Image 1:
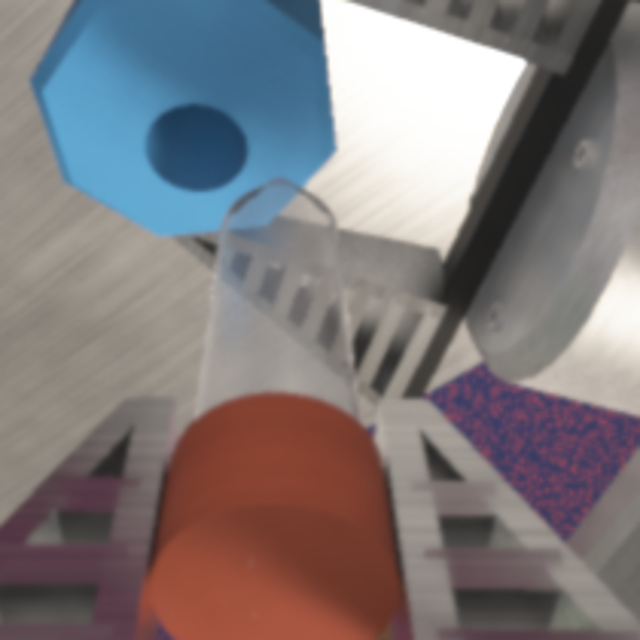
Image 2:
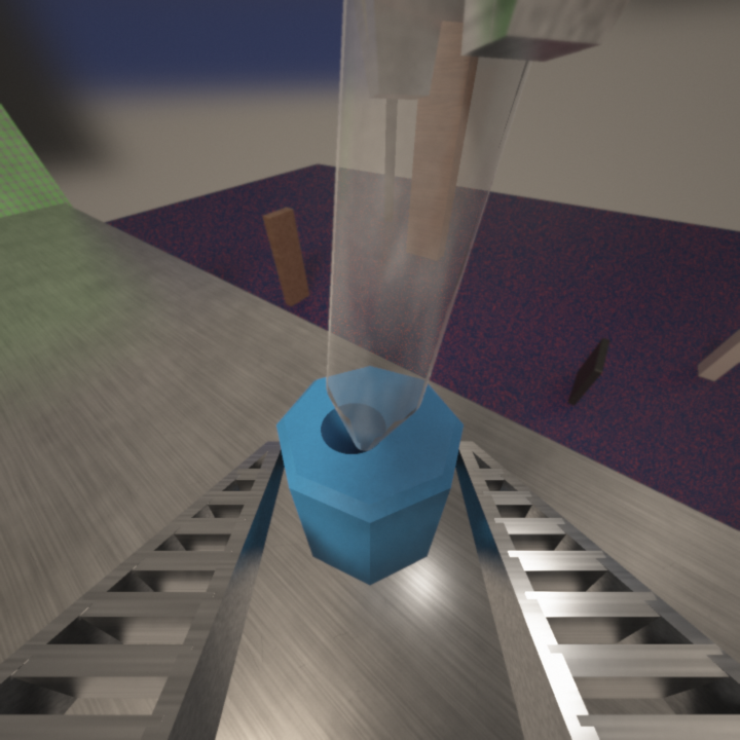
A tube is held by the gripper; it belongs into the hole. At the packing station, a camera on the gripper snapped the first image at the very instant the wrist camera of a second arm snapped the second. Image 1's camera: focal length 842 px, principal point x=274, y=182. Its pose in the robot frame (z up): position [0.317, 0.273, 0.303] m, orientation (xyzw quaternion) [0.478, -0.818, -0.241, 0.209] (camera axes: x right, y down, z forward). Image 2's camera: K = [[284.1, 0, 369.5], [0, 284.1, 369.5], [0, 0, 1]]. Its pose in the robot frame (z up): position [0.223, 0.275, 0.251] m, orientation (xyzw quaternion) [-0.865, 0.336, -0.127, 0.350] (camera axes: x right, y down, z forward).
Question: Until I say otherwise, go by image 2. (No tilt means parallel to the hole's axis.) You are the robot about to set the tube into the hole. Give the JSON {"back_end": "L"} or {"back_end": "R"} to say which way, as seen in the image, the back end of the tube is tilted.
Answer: {"back_end": "R"}
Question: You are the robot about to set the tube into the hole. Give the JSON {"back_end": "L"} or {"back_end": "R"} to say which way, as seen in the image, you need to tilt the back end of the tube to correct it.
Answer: {"back_end": "L"}
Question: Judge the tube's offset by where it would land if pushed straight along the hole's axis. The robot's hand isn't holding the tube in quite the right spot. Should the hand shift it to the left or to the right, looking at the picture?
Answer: It should shift it to the left.
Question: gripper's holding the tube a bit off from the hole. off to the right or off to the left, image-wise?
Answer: to the right
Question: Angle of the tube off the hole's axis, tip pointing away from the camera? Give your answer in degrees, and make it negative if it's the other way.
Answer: -1.6
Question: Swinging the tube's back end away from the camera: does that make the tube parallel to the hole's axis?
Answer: no
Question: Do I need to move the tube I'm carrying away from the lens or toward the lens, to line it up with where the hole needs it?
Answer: I need to move it away from the lens.
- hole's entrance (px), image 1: x=196, y=149
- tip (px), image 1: x=280, y=189
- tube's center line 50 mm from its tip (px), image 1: x=277, y=412
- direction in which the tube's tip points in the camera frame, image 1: [0.01, -0.45, 0.89]
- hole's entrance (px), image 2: x=353, y=426
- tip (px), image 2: x=364, y=442
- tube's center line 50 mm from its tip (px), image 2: x=424, y=112
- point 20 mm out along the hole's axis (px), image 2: x=350, y=367
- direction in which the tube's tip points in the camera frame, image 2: [-0.13, 0.79, 0.60]
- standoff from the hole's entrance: 1.1 cm
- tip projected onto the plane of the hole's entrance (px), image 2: x=365, y=473
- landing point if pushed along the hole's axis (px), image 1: x=280, y=150
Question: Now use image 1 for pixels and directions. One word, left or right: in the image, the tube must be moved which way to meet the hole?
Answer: left
